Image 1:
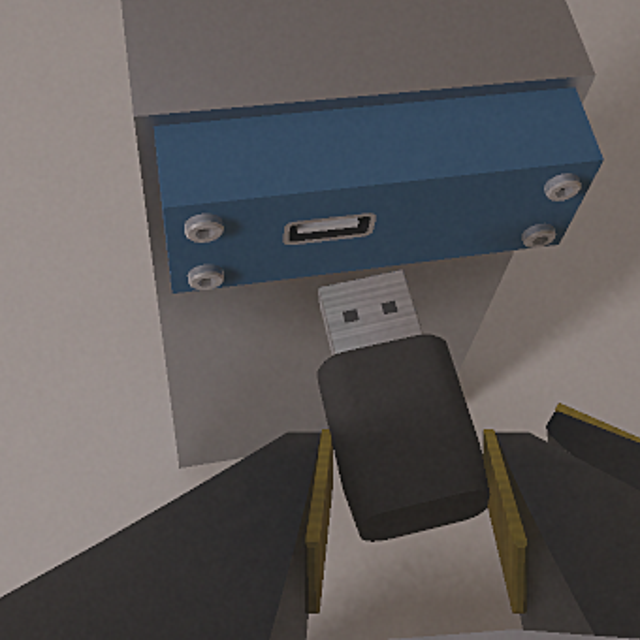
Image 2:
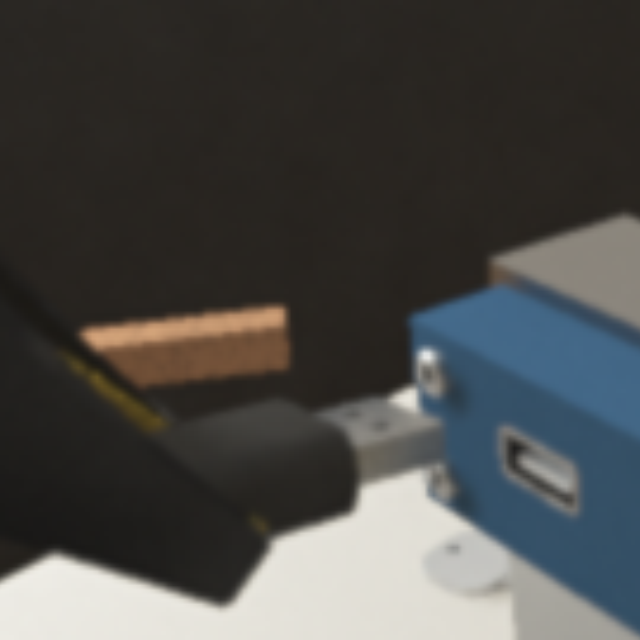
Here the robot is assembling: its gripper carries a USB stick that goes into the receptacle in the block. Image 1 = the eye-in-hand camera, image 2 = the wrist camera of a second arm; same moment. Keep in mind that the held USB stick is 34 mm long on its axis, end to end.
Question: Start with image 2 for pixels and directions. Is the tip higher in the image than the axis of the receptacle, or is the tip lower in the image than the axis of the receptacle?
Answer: higher
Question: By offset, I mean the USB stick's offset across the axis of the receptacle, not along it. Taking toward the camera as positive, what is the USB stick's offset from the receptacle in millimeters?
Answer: 7 mm
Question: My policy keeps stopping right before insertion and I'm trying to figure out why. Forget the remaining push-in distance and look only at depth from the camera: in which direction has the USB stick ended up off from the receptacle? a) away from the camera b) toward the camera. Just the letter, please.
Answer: b
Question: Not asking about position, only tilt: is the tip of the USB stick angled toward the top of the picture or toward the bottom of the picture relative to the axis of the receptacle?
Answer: down
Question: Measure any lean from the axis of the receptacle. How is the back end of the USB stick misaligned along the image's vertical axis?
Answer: Tilted up
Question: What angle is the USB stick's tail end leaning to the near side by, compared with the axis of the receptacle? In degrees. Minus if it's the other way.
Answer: 5
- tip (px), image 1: (361, 286)
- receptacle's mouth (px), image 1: (329, 229)
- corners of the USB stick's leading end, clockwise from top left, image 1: (317, 286), (403, 268), (403, 286), (319, 304)
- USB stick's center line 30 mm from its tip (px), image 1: (417, 488)
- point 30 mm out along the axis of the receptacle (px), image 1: (368, 409)
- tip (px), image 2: (412, 428)
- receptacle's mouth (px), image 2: (538, 469)
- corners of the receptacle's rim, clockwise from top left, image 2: (504, 430), (573, 470), (574, 510), (506, 468)
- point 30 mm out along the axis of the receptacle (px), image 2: (318, 568)
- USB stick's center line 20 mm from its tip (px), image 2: (247, 474)
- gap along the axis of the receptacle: 17 mm
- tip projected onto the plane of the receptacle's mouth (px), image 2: (536, 378)
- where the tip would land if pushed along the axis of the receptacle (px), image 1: (338, 186)
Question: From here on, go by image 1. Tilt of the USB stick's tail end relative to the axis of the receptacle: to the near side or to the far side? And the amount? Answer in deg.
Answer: near side, 7 degrees
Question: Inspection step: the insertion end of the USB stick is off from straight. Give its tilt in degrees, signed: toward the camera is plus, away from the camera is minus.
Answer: -7°
